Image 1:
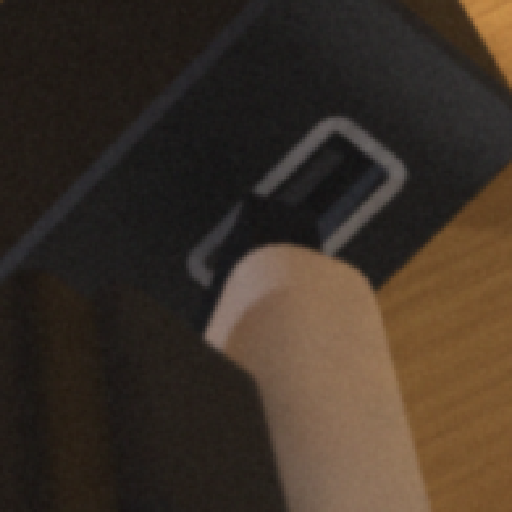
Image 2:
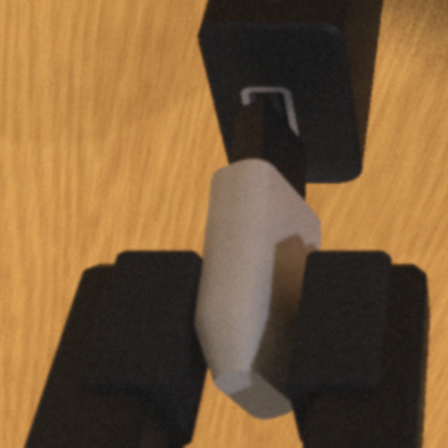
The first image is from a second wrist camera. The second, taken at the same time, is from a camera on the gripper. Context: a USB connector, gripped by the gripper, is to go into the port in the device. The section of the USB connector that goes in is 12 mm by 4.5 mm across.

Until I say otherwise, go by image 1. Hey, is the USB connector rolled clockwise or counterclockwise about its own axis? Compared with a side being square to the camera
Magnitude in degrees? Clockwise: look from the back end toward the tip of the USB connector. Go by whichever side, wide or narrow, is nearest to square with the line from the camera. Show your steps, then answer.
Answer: Across its tip, its midline runs from [212, 272] to [282, 297]
Square to the camera, that would run from [210, 288] to [284, 281]
So it's rolled about 27° clockwise
So: Clockwise, 27°

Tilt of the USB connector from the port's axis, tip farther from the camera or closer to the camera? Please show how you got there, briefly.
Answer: If it were straight, the USB connector would be seen about 33° from end-on
It's seen about 28° from end-on
Its back end leans 33 - 28 = 5° closer to the camera, so its tip points farther from the camera
So: Farther

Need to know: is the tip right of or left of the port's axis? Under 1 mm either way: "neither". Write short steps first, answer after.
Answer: Tip at [247, 285], port at [295, 219]
Gap along the axis ≈ 4.3 mm
Pushed straight in, it lands at [237, 247]
Its miss has a component of 63.6 px left
Scale that way ≈ 15.92 px/mm
Offset = 63.6 / 15.92 = 4.0 mm
So: Left

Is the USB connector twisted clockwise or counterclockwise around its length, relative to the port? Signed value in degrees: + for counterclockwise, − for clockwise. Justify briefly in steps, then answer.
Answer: Across its tip, its midline runs from [212, 272] to [282, 297]
Matched to the port, that would run from [219, 262] to [274, 308]
So it's rolled about 22° counterclockwise
So: 22

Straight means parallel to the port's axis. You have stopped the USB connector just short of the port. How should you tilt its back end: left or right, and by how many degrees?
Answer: Right, 3°

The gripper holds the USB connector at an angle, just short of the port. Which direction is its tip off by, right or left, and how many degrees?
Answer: Right, 3 degrees

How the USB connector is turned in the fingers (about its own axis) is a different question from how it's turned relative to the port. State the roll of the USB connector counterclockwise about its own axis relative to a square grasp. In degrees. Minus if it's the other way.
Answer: 22

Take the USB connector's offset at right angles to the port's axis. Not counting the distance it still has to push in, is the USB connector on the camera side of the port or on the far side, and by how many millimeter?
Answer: On the far side, 0.9 mm.

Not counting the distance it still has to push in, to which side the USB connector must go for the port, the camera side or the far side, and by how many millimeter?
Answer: To the camera side, 0.9 mm.
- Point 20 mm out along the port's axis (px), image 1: [357, 415]
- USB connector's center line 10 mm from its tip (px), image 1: [258, 371]
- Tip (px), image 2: [273, 127]
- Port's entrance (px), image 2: [271, 121]
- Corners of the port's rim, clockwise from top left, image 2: [247, 91], [283, 91], [294, 149], [260, 149]
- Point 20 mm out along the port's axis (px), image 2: [246, 242]
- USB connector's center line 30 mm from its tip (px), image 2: [259, 327]
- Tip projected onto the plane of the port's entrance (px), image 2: [277, 103]
